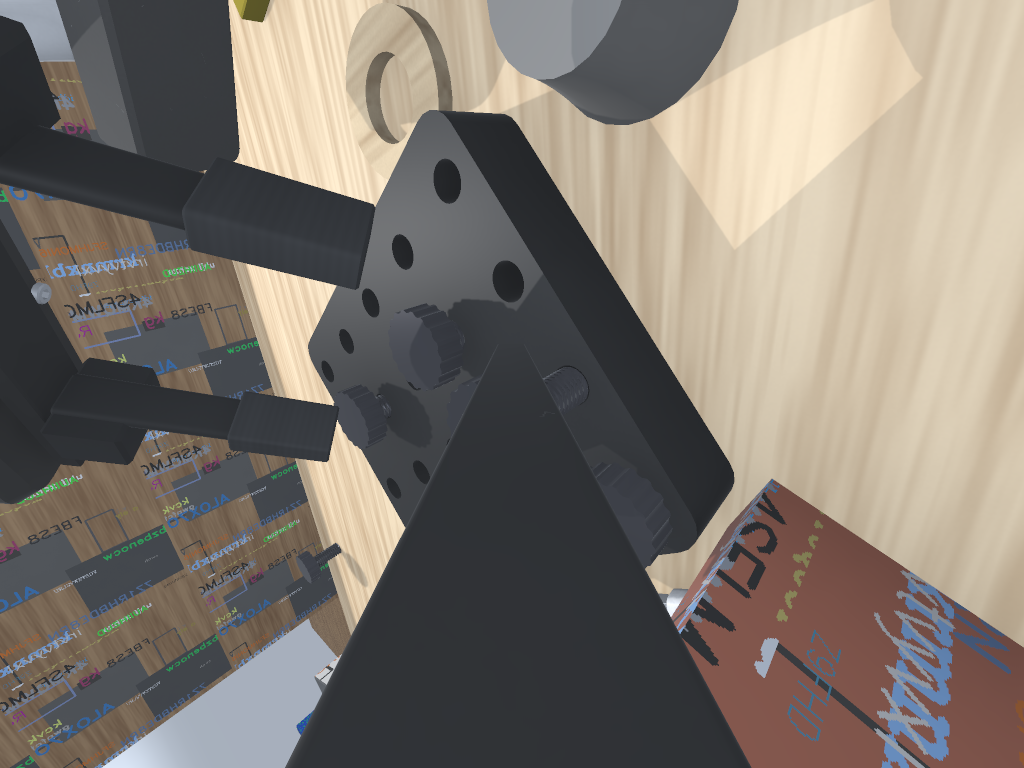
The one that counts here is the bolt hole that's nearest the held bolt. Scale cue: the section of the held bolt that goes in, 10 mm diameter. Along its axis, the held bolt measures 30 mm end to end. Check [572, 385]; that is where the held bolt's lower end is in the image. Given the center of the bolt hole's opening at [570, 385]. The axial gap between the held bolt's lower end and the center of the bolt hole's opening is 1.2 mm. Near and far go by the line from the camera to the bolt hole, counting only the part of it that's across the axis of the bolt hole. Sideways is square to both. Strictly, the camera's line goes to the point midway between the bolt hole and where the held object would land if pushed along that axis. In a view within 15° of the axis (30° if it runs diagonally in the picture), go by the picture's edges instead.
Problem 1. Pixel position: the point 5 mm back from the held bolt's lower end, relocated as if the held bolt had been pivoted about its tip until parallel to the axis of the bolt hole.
[560, 392]
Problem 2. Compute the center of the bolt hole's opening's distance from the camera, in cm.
11.6 cm
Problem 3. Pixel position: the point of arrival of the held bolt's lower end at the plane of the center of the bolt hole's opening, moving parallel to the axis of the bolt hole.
[574, 383]
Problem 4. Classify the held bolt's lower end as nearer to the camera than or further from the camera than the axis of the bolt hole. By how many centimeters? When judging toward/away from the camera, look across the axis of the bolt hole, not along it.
0.15 cm nearer
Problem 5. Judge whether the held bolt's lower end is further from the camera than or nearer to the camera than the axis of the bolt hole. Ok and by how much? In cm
0.15 cm nearer
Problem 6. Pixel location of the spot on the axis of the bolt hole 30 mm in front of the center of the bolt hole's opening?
[487, 437]
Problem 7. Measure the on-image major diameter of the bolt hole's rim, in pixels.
43
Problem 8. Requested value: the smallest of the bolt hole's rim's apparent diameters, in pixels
32
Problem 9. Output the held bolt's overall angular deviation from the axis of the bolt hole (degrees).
0
